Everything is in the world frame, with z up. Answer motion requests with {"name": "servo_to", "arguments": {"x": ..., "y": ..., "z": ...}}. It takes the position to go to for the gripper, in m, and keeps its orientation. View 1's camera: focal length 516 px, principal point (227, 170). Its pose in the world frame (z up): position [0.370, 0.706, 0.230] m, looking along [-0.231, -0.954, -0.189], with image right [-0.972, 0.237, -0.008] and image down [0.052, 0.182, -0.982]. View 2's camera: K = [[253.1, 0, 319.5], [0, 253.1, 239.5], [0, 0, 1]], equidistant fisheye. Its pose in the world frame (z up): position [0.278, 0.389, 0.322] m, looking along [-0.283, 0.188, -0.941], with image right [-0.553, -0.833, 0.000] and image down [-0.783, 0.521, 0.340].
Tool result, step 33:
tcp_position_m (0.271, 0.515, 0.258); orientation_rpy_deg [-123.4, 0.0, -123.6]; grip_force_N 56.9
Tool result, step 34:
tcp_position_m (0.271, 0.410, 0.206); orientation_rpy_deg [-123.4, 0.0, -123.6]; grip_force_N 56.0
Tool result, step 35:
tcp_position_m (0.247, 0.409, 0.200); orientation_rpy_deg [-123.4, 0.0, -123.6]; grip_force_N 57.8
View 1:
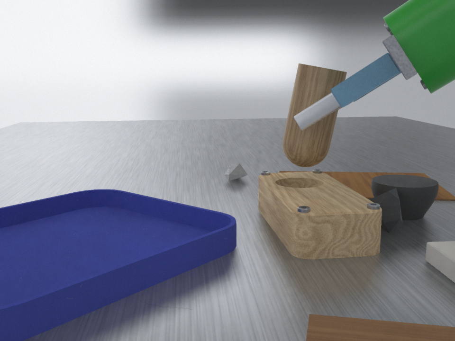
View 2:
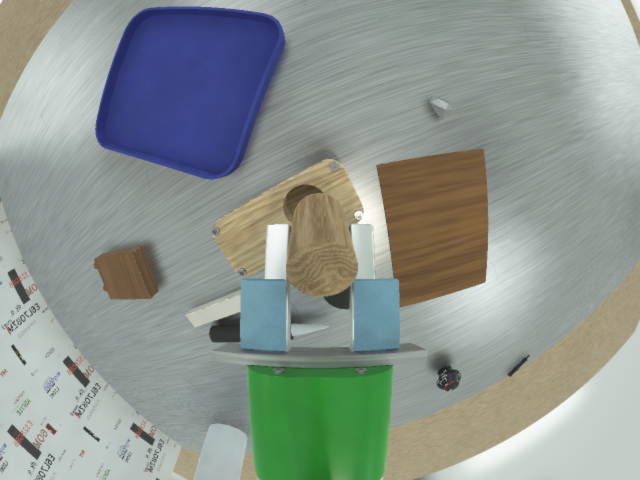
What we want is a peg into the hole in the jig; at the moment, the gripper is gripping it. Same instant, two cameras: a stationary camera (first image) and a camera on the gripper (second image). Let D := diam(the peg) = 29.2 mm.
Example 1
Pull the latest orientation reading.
[-123.4, 0.0, -123.6]
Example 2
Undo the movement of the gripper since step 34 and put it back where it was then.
{"name": "servo_to", "arguments": {"x": 0.271, "y": 0.410, "z": 0.206}}
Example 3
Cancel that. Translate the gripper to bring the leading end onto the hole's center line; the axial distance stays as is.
{"name": "servo_to", "arguments": {"x": 0.251, "y": 0.416, "z": 0.200}}
